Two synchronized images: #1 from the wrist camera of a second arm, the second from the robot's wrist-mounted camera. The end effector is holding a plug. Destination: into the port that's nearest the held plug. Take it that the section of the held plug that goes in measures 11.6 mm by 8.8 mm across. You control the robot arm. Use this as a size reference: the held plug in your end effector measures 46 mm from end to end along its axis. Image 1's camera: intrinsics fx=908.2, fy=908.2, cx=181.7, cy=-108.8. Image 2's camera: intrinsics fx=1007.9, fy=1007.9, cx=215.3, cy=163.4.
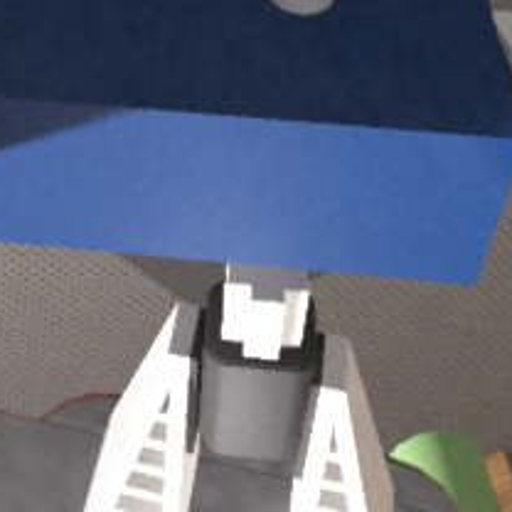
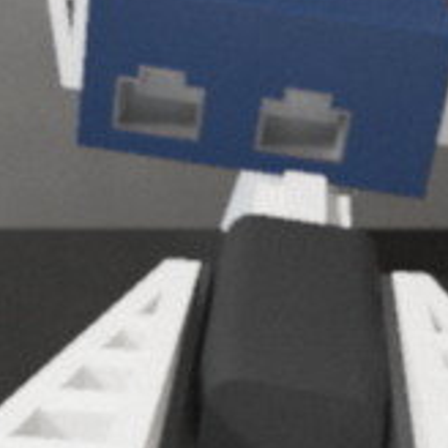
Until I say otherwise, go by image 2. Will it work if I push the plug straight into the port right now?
Yes. It's lined up and straight, so slide it straight in.
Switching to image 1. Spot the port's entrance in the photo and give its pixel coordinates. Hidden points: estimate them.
[283, 135]
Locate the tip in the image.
[267, 266]
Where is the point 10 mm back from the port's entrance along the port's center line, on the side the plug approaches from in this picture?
[277, 185]
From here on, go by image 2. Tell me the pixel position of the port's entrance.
[302, 131]
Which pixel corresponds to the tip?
[298, 212]
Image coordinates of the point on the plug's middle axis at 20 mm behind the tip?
[294, 292]
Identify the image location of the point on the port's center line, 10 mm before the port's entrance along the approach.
[301, 156]
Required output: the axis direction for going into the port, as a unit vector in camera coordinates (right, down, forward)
[0.10, -0.39, 0.91]
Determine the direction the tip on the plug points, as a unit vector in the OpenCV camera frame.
[0.10, -0.40, 0.91]
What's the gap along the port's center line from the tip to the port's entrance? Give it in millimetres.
28.6 mm
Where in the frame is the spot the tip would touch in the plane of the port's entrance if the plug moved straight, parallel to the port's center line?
[302, 131]
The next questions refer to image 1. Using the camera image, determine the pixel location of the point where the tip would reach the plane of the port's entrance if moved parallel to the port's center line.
[283, 135]
